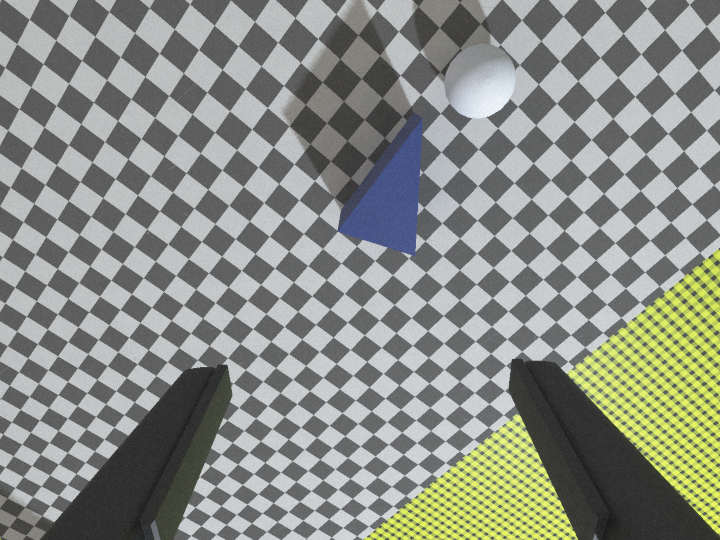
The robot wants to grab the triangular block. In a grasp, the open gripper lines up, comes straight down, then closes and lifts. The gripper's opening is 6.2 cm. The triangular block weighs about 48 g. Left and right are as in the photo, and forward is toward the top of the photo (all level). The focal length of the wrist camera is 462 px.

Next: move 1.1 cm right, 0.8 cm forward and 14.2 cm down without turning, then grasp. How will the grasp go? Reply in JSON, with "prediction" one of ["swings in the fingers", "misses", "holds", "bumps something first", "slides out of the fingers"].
{"prediction": "holds"}

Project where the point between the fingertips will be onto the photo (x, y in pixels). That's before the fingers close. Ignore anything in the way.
(387, 193)
